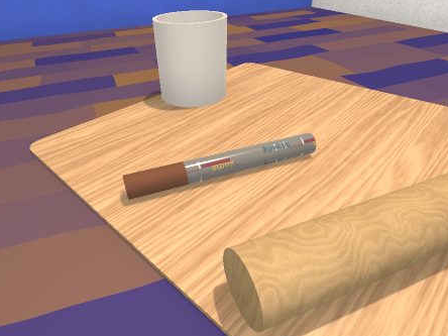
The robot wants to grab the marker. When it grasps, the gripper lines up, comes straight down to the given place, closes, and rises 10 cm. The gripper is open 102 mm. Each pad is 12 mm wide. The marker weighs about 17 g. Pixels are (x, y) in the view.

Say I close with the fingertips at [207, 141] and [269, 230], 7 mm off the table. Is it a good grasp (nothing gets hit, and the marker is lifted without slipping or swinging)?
Yes.
